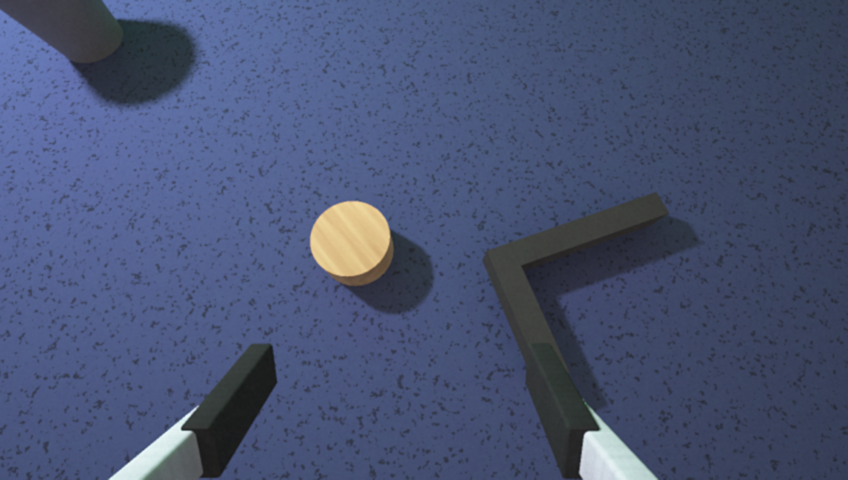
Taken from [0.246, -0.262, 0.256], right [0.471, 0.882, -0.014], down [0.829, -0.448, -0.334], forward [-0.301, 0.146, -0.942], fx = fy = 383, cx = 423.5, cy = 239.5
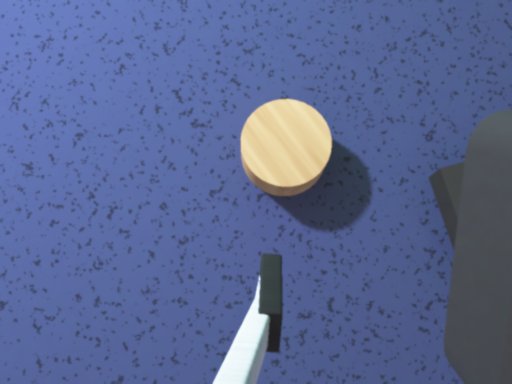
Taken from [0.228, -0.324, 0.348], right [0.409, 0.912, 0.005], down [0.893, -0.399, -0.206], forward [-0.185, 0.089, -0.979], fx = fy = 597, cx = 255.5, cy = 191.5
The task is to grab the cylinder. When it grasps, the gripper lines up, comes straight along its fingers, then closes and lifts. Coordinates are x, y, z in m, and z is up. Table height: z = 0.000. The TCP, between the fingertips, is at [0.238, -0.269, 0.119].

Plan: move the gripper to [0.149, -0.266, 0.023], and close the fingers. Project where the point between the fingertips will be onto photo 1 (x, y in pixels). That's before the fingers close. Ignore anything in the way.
[353, 238]

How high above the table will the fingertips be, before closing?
0.023 m

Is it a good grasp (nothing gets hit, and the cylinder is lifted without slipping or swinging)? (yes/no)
yes
